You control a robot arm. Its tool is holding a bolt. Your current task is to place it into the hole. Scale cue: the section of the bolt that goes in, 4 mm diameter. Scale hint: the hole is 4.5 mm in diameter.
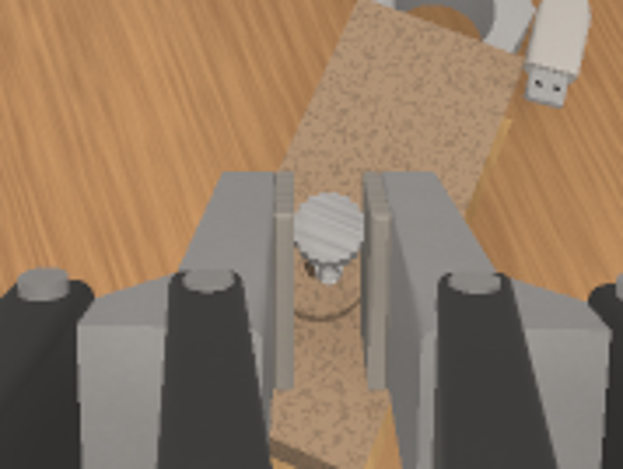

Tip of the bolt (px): (329,272)
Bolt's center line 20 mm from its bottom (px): (329,235)
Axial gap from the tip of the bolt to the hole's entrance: 2 mm
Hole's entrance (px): (319,266)
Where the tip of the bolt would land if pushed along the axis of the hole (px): (328,276)
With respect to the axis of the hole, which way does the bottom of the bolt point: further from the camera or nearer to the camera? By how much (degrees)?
Further, 1°
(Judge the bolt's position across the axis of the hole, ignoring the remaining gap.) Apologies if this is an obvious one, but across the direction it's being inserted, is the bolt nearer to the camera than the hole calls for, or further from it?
nearer
